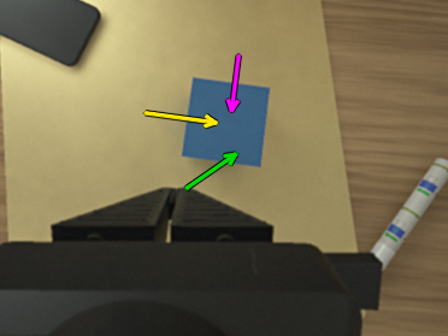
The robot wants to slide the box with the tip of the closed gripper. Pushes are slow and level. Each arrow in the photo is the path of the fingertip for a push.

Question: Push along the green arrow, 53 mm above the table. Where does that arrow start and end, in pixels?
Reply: From (186, 187) to (235, 154)

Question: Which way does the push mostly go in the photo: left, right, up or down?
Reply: right

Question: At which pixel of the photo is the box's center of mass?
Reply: (222, 125)

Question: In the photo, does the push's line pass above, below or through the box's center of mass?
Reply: Below it

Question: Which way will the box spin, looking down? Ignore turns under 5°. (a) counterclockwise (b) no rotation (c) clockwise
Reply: a
